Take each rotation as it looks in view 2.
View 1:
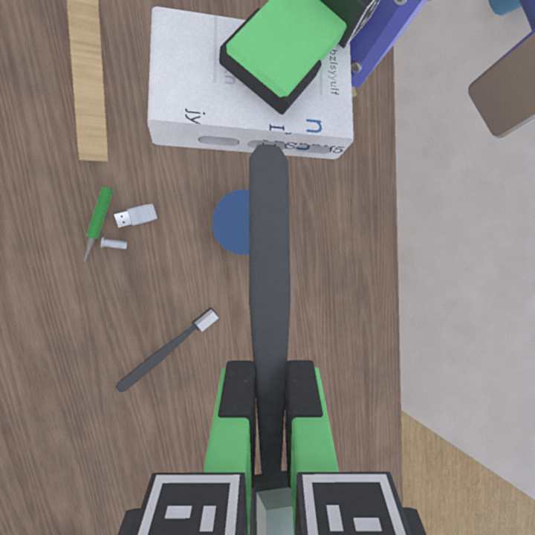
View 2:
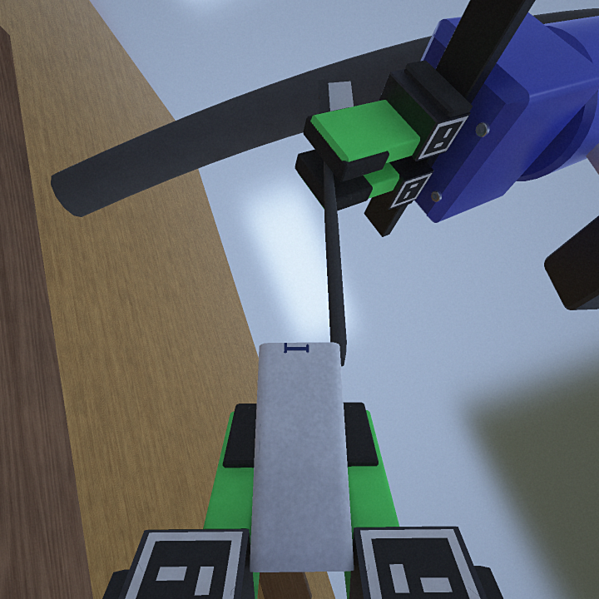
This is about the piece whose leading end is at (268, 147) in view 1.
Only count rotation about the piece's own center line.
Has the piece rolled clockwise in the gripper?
no

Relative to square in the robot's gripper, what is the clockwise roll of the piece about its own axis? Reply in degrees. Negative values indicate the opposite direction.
-16
